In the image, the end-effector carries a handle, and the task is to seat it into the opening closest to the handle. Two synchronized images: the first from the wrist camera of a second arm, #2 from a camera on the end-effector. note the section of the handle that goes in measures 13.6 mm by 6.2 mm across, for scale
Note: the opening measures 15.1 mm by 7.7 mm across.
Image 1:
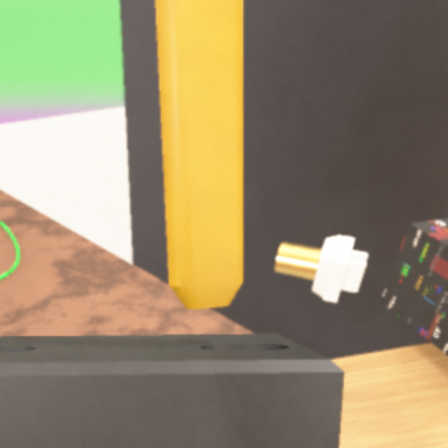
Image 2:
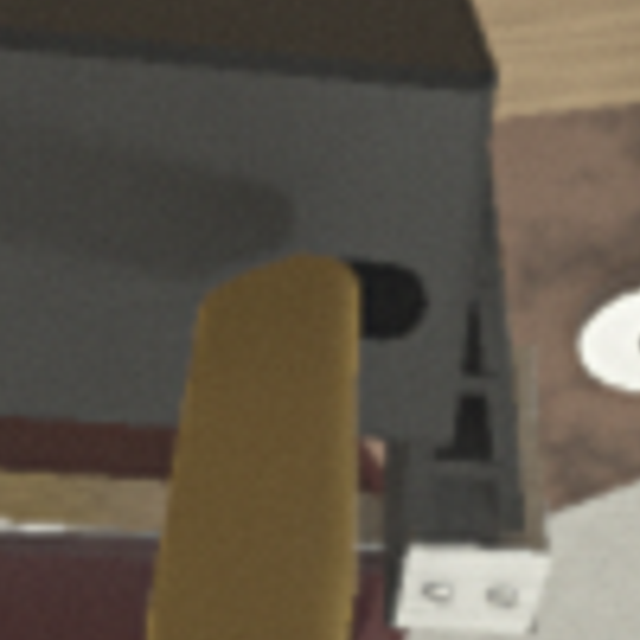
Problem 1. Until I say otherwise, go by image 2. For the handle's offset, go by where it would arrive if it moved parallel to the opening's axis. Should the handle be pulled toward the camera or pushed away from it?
pushed
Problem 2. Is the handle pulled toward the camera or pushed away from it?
pulled
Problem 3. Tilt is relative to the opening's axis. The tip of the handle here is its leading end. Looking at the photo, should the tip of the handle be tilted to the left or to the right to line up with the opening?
To the left.
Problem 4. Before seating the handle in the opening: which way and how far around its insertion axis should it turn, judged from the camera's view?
clockwise 25°
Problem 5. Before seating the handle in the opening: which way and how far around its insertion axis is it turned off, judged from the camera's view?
counterclockwise 25°
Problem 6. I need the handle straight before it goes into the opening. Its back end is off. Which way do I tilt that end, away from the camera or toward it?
Toward the camera.
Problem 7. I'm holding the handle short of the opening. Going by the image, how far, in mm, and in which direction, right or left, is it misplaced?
5.5 mm, left
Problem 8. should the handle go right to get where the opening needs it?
yes
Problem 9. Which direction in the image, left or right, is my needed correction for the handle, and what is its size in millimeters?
Right, 5.5 mm
